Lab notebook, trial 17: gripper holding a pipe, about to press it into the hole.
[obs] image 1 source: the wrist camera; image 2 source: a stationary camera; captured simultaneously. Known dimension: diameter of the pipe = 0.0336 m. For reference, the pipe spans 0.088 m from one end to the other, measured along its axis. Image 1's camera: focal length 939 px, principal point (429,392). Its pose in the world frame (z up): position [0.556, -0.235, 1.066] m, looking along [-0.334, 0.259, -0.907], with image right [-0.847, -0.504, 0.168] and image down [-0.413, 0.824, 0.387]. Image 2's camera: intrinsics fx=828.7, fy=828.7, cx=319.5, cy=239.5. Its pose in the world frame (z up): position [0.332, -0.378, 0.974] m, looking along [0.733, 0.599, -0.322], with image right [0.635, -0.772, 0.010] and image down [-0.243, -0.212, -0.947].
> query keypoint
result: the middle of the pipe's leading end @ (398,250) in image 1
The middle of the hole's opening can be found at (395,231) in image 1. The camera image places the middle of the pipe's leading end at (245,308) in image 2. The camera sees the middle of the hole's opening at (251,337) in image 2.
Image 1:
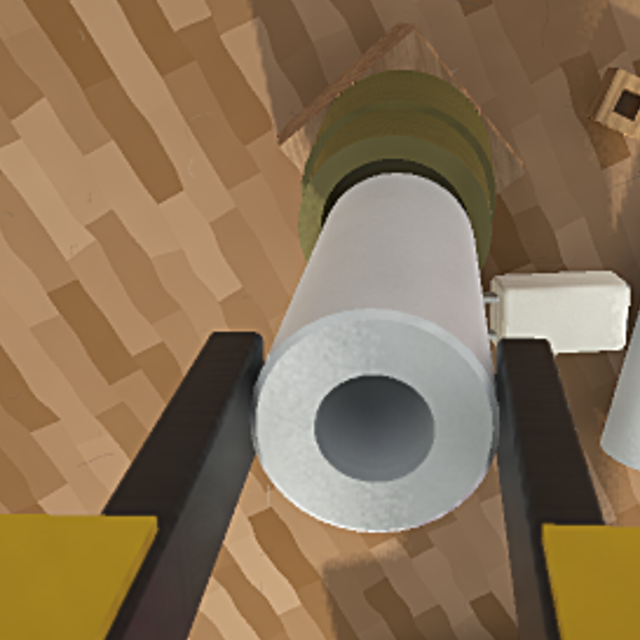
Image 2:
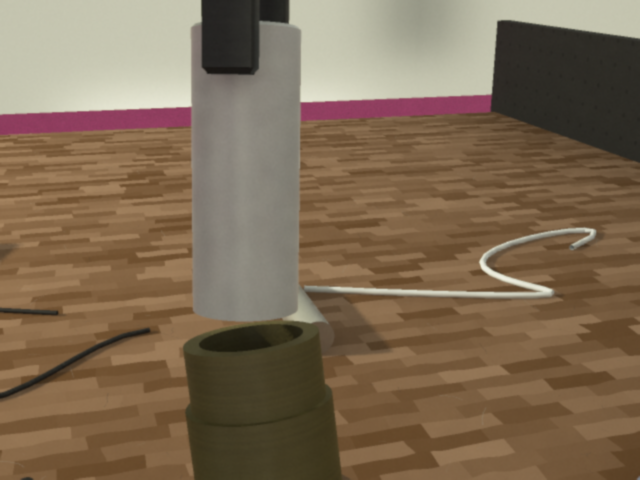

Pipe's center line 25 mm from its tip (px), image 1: (393,285)
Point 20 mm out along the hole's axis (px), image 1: (390,267)
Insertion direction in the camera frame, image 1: [0.01, -0.53, 0.85]
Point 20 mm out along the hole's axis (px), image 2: (243,276)
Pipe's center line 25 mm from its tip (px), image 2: (245,231)
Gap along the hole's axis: 9.9 mm
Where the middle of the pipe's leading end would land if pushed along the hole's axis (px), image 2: (249,338)
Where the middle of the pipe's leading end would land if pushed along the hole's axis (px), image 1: (399,232)

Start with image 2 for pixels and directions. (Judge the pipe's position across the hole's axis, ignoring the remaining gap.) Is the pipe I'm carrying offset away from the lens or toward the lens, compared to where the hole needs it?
It's offset toward the lens.

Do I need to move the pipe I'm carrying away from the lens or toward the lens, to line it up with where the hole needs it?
I need to move it away from the lens.

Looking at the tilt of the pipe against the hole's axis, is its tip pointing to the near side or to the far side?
Far side

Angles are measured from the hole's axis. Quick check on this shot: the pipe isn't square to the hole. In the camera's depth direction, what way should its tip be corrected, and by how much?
Toward the camera, 2.3°

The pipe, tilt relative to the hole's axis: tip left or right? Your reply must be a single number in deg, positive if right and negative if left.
-7.1

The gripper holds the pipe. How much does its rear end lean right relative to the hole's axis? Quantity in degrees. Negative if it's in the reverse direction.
7.1
